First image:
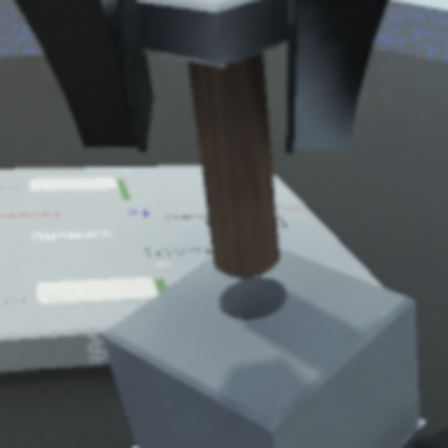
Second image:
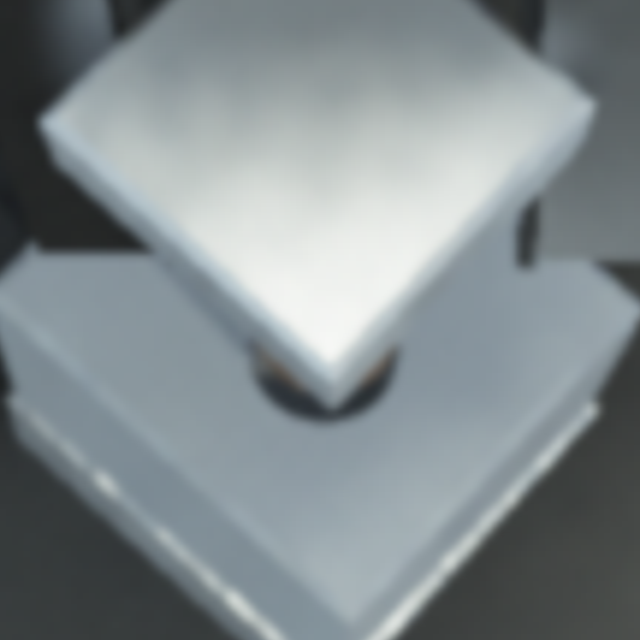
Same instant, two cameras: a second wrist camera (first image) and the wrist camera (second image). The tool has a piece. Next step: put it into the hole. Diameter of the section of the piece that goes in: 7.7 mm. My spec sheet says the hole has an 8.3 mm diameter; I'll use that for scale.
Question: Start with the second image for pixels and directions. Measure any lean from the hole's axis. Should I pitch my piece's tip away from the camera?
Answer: No.
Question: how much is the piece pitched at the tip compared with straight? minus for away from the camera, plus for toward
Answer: -5°
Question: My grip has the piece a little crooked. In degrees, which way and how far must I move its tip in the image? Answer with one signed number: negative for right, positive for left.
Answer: 2°
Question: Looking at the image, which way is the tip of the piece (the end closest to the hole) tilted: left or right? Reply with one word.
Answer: right
